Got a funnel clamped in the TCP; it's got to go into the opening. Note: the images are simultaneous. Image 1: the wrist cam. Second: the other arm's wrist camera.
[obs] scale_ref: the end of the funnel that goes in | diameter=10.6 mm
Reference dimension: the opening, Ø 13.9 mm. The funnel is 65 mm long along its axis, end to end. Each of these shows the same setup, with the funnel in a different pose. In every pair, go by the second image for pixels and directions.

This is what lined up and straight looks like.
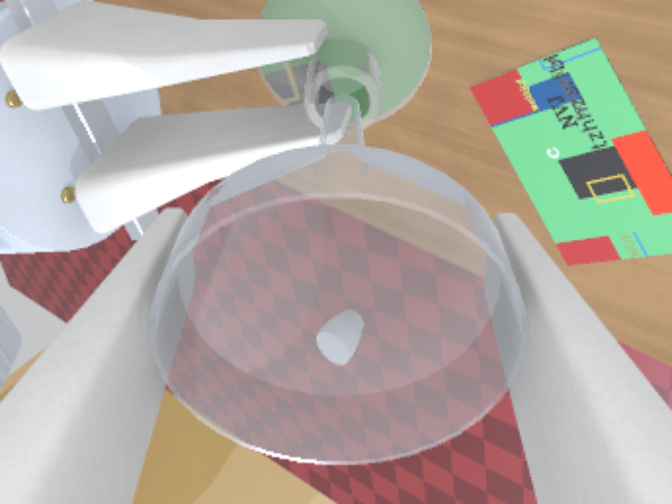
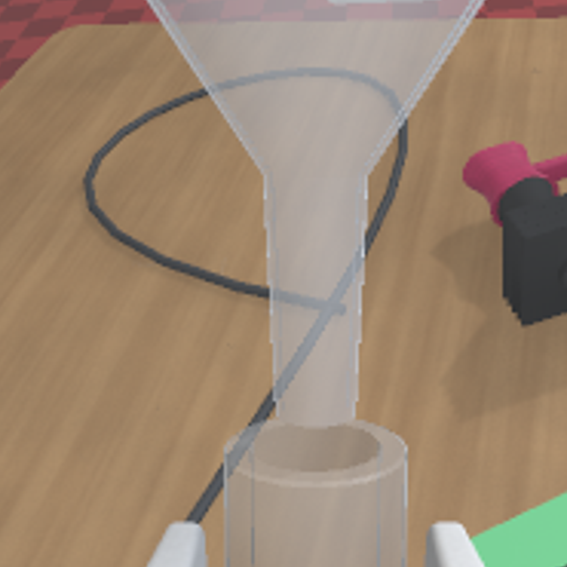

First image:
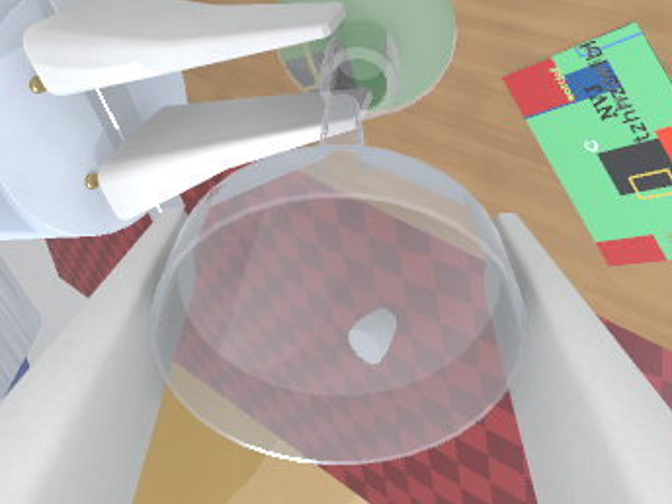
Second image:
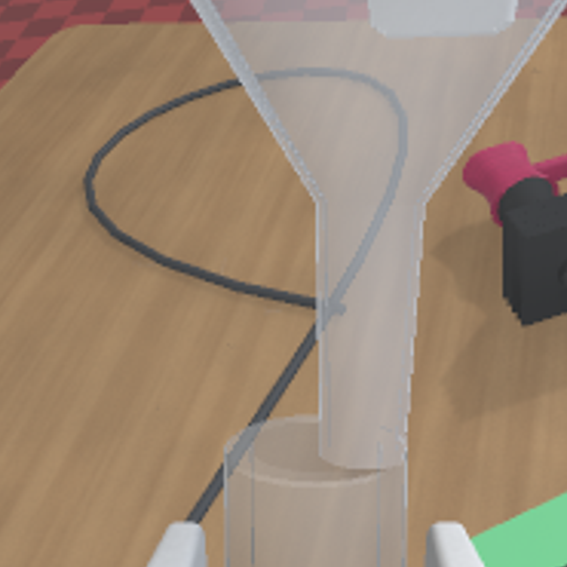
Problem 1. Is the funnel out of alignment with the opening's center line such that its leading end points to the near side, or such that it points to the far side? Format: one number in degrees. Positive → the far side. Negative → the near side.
-4
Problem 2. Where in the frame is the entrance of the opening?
[315, 445]
